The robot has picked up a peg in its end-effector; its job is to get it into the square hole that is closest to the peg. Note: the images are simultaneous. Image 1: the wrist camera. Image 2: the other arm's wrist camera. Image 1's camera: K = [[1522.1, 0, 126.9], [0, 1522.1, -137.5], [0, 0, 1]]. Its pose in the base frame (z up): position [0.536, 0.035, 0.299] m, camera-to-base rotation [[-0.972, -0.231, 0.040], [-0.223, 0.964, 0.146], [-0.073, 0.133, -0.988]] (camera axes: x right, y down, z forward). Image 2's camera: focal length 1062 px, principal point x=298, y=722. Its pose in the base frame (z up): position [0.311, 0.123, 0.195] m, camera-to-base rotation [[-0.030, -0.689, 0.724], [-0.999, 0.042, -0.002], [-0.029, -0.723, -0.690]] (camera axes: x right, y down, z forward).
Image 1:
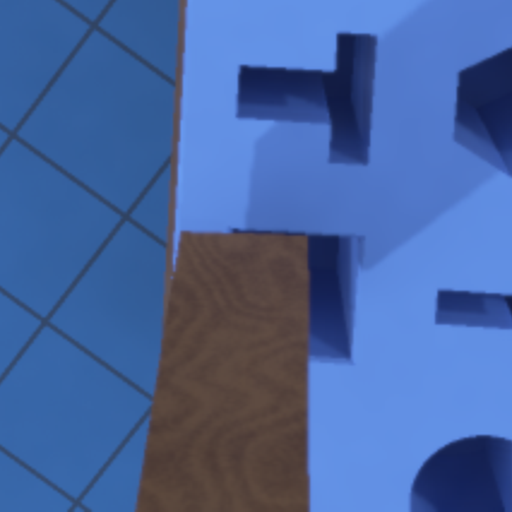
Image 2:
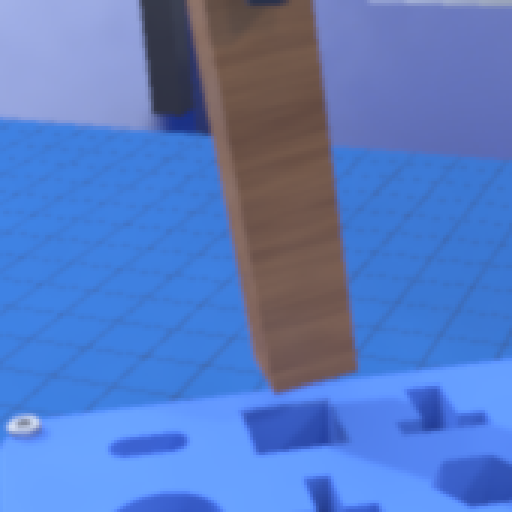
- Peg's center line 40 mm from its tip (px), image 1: x=230, y=474
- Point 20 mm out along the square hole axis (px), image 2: x=290, y=328
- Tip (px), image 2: x=305, y=367
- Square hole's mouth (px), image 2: x=294, y=425
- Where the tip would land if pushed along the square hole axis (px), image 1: x=243, y=264
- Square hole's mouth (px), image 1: x=292, y=295
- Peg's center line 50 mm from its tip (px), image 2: x=262, y=89
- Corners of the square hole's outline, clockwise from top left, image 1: x=231, y=229, x=360, y=239, x=352, y=361, x=224, y=351
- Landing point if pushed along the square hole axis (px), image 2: x=306, y=406
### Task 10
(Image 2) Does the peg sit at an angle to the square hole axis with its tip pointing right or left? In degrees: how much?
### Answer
Right, 7°
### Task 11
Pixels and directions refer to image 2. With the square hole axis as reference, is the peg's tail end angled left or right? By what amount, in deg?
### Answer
Left, 7°
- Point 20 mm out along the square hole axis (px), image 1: x=297, y=359
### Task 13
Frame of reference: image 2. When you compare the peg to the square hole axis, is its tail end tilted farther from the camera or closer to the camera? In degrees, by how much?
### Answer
Farther, 1°
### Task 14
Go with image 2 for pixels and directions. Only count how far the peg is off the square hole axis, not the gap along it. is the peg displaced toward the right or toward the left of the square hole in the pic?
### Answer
toward the right
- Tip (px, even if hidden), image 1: x=243, y=288
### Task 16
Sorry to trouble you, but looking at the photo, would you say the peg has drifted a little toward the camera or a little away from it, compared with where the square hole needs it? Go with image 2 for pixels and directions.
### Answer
away
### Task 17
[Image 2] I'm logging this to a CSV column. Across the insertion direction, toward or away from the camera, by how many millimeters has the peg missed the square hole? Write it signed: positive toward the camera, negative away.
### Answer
-7.8
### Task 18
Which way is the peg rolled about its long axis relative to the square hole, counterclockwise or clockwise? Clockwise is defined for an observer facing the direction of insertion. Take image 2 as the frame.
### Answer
Counterclockwise
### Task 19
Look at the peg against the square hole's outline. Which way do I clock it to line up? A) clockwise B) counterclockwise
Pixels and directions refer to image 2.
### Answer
A
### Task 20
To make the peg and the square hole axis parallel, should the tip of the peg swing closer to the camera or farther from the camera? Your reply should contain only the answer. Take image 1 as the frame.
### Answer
Farther
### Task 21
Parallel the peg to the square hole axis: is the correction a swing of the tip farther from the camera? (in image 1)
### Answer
Yes
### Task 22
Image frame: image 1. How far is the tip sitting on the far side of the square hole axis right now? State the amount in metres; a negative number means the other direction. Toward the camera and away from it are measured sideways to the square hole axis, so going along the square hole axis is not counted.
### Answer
-0.0048
